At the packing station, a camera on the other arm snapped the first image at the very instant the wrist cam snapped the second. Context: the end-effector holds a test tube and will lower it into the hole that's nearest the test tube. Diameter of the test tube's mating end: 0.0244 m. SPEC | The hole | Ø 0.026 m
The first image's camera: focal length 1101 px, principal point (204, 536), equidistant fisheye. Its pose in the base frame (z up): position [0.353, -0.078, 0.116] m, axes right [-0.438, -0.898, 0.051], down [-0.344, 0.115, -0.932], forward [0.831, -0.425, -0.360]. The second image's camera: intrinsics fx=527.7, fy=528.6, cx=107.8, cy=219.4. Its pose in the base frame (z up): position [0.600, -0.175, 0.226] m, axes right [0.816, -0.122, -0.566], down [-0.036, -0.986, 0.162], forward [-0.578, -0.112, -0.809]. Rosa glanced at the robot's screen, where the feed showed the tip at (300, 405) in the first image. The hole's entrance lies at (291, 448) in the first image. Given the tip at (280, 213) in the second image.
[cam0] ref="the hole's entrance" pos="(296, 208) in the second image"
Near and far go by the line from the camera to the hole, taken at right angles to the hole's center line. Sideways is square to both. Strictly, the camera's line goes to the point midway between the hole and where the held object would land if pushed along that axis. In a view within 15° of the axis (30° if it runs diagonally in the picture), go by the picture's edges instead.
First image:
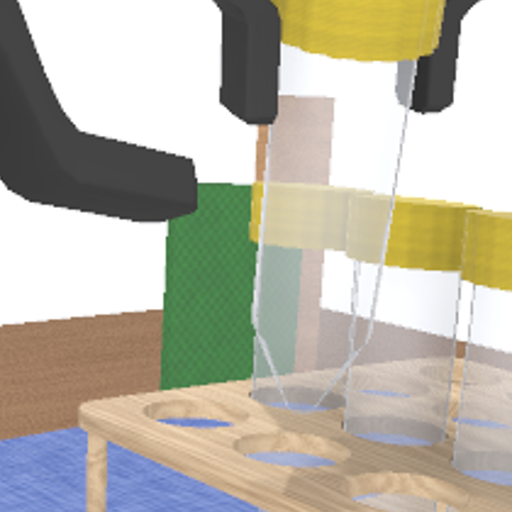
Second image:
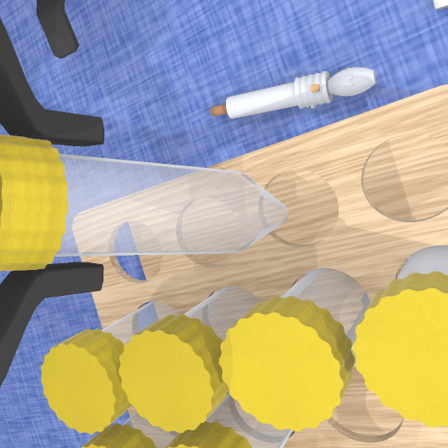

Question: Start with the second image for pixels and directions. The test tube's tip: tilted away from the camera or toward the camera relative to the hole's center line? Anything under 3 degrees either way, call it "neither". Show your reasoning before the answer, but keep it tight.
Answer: Tip at (280, 213)
50 mm back along its center line: (155, 209)
If it were straight, that would be at (218, 245)
The difference has a component of 47.2 px away from the camera
At about 3.49 px/mm, that's 47.2 / 3.49 = 13.5 mm
Its back end leans asin(13.5 / 50) = 16° that way, so its tip points toward the camera
Answer: toward
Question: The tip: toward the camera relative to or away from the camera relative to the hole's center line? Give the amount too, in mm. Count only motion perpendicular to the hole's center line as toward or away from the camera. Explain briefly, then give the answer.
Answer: The second image: tip at (280, 213), hole at (296, 208)
The first image: tip at (300, 405), hole at (291, 448)
Let g be the gap along the axis, d the offset away from the second image's camera, and s the offset downward in the second image
s ≈ -0.9 mm
In the second image it looks 5.0 mm out along the axis: 0.3 g + 0.95 d + 0.01 s = 5.0
In the first image it looks 9.3 mm out along the axis: 0.96 g - 0.15 d + 0.23 s = 9.3
Solving: g = 10.2 mm, d = 2.0 mm
Answer: away, 2.0 mm
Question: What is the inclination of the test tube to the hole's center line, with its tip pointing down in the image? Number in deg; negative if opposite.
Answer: +19
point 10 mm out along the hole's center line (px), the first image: (295, 404)
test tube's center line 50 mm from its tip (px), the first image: (328, 200)
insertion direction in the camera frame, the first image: [-0.05, 0.93, 0.36]
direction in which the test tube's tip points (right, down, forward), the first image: [-0.05, 0.69, 0.72]
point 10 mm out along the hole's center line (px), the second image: (288, 213)
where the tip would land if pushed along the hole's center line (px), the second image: (289, 209)
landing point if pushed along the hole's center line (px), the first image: (297, 451)
